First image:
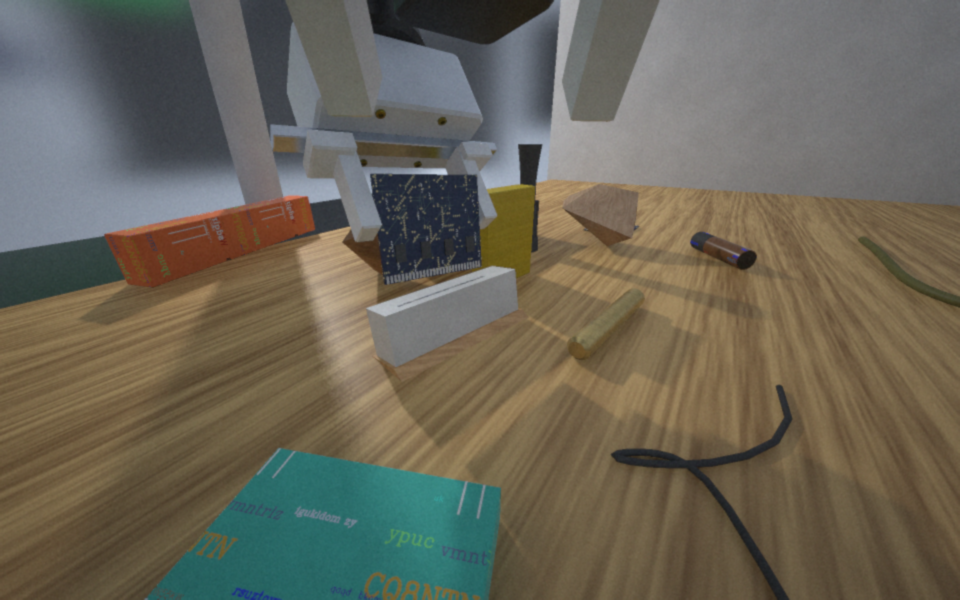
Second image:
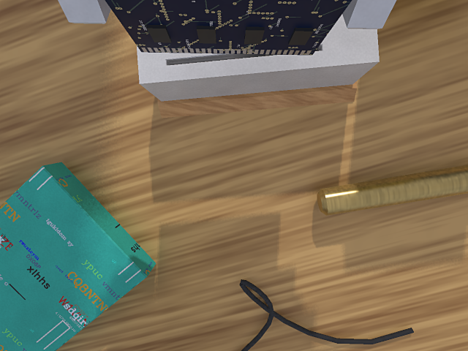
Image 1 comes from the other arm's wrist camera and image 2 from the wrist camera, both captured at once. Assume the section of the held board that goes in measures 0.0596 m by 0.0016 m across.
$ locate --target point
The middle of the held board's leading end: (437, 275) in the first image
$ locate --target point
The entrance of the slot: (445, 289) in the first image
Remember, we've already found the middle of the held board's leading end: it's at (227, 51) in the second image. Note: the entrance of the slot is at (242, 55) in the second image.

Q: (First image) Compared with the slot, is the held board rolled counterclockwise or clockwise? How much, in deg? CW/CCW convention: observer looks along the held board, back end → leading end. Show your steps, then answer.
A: Across its leading end, its midline runs from (386, 284) to (479, 267)
Matched to the slot, that would run from (388, 285) to (477, 266)
So it's rolled about 5° clockwise
=> clockwise, 5°
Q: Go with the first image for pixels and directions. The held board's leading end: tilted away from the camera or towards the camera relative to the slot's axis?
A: towards
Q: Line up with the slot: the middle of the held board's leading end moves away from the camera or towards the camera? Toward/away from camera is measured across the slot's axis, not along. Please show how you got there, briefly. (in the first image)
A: The first image: leading end at (437, 275), slot at (445, 289)
The second image: leading end at (227, 51), slot at (242, 55)
Let g be the gap along the axis, d the offset away from the first image's camera, and s the offset to the right in the first image
s ≈ -3.0 mm
In the first image it looks 8.4 mm out along the axis: 0.96 g + 0.28 d = 8.4
In the second image it looks 1.5 mm out along the axis: 0.38 g + 0.77 d - 0.51 s = 1.5
Solving: g = 10.2 mm, d = -5.1 mm
=> away
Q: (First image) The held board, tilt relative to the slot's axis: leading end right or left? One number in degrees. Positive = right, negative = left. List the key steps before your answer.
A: Leading end at (437, 275)
50 mm back along its center line: (428, 176)
If it were straight, that would be at (421, 176)
The difference has a component of 7.0 px right
At about 2.03 px/mm, that's 7.0 / 2.03 = 3.4 mm
Its back end leans asin(3.4 / 50) = 4° that way, so its leading end points left
=> -4
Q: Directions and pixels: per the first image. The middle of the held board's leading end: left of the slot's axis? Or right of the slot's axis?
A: left
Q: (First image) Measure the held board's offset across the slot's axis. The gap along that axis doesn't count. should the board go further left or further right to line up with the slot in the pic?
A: further right
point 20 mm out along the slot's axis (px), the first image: (439, 254)
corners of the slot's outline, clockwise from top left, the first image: (397, 305), (482, 276), (484, 276), (399, 306)
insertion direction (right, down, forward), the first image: [0.11, 0.94, 0.32]
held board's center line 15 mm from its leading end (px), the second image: (227, 29)
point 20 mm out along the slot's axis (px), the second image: (241, 28)
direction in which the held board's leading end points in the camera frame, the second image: [-0.03, -0.01, 1.00]
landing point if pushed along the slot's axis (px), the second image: (229, 63)
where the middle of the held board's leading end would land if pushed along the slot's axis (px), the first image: (440, 293)
